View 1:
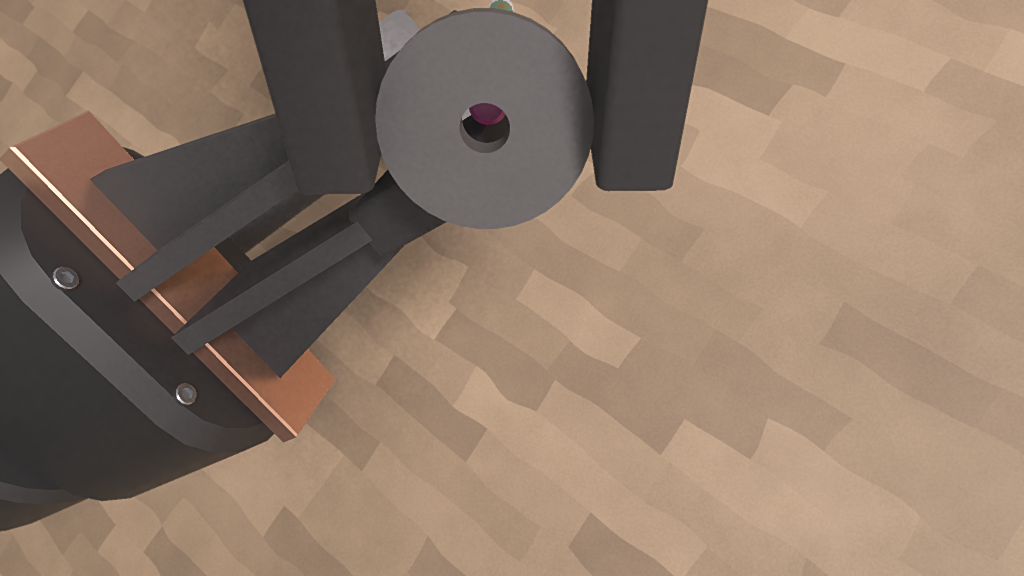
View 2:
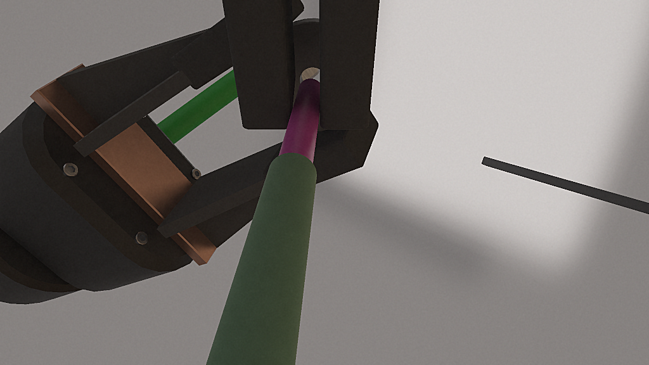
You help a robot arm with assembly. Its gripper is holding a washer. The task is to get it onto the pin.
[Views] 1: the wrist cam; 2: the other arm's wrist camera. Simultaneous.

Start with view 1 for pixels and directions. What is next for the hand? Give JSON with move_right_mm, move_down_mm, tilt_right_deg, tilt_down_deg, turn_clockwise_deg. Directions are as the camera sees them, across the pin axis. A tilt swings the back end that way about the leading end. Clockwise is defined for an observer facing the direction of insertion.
{"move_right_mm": 0.0, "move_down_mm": 0.0, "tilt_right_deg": 0, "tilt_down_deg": 0, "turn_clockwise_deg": 0}
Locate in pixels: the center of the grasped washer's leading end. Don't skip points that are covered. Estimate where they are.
(486, 119)
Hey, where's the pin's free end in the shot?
(487, 106)
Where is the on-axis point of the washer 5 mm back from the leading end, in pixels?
(484, 127)
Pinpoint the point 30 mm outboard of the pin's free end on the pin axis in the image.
(479, 164)
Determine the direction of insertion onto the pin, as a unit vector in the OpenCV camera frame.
[0.00, -0.47, 0.88]
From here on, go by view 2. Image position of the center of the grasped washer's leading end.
(312, 80)
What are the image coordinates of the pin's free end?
(310, 89)
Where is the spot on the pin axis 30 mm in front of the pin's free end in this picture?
(317, 60)
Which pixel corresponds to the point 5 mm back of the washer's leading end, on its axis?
(314, 75)
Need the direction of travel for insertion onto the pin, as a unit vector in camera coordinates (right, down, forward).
[-0.04, 0.50, -0.87]
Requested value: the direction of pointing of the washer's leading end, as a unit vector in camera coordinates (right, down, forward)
[-0.04, 0.50, -0.87]
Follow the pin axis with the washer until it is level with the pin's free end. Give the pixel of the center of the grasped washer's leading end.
(311, 89)
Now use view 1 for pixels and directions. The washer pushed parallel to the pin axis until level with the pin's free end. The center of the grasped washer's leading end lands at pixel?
(487, 106)
